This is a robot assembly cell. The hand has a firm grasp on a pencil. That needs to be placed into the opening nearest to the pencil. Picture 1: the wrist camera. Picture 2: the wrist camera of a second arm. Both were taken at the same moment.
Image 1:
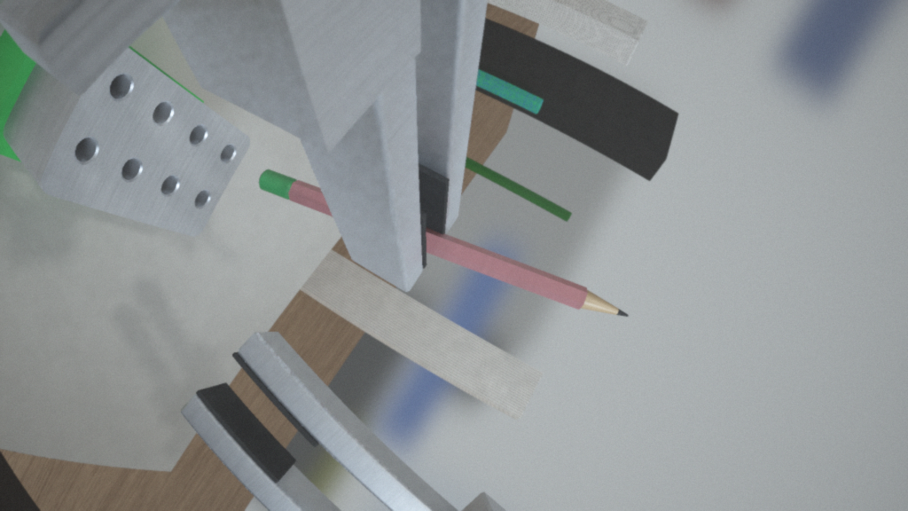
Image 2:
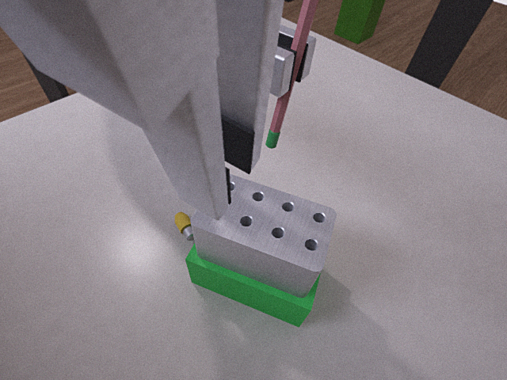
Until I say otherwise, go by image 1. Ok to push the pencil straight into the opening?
Not yet. Swing the pencil's rear end 9 deg toward the bottom of the picture and 4 deg to the near side, pivoting on its leading end. Shift the pencil 1.3 mm toward the top of the picture and 5.0 mm to the near side. Then guide it straight in.
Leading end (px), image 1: [263, 178]
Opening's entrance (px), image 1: [163, 113]
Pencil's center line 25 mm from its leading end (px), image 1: [323, 201]
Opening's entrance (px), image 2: [258, 196]
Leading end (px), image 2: [270, 146]
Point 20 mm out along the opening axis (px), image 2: [259, 180]
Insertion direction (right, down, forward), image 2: [-0.06, 0.62, 0.78]
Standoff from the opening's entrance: 60.5 mm
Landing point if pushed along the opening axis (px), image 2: [263, 199]
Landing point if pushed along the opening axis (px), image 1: [168, 120]
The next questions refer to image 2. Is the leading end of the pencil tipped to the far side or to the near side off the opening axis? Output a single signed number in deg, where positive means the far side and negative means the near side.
-8
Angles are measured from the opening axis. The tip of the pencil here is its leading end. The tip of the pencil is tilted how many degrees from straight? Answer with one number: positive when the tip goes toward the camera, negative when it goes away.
+8°
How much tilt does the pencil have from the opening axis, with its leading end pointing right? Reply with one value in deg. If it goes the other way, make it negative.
-6
